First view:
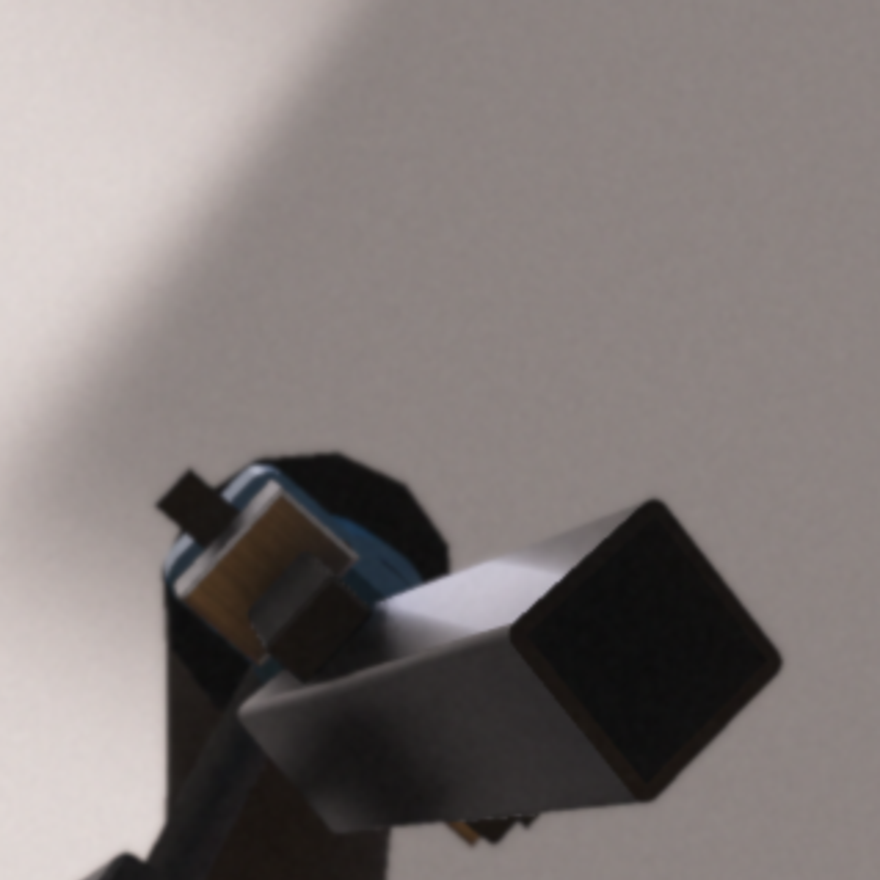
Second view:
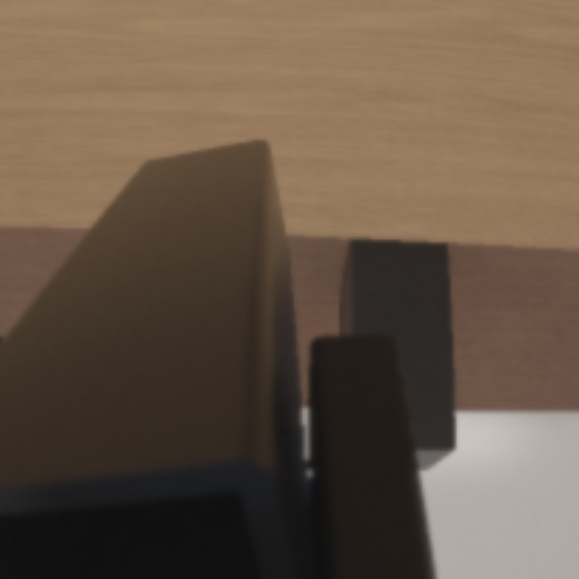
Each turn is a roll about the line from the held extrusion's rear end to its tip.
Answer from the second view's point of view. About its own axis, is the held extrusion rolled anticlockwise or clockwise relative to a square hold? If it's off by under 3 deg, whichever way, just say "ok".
anticlockwise
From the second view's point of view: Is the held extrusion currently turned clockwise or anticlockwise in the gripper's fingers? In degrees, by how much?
anticlockwise, 10 deg
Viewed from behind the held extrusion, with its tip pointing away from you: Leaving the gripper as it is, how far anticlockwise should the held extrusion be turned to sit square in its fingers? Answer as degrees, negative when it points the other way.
-10
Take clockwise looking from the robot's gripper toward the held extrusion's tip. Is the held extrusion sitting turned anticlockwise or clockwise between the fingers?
anticlockwise
